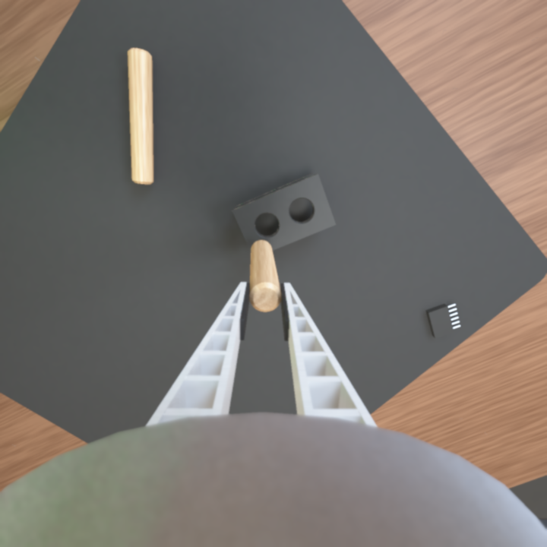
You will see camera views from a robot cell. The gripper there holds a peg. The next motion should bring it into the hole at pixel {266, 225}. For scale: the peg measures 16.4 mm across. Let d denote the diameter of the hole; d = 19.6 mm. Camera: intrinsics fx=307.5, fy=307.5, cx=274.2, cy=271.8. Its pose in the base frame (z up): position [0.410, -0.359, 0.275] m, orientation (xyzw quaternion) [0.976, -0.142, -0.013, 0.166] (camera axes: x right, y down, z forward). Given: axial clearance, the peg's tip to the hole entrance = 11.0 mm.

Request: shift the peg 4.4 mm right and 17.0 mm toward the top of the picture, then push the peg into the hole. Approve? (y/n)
No. Swing the peg's back end 2° left, pivoting on its tip. Then make that move, and slide it straight in.

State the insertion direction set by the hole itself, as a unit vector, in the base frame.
[0.00, 0.00, -1.00]

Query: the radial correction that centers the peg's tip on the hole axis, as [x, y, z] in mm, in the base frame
[9.0, 15.1, 0.0]

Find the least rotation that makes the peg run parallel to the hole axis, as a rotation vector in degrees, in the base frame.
[-1, -2, 0]

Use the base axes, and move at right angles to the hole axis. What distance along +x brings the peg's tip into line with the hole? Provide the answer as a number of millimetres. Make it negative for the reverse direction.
9.0
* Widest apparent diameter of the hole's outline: 24 px
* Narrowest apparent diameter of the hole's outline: 24 px
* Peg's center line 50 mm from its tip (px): (263, 270)
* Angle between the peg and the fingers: 3°
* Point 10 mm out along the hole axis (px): (266, 227)
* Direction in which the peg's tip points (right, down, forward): [-0.06, -0.33, 0.94]
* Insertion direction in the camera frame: [-0.02, -0.33, 0.94]
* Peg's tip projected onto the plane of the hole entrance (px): (261, 246)
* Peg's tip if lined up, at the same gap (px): (266, 228)
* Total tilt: 2°
